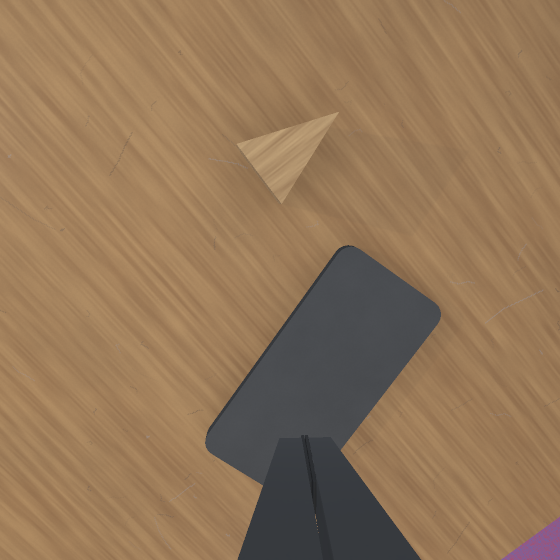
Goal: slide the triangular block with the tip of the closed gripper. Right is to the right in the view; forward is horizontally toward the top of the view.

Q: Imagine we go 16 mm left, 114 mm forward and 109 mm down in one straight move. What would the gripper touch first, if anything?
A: Nothing
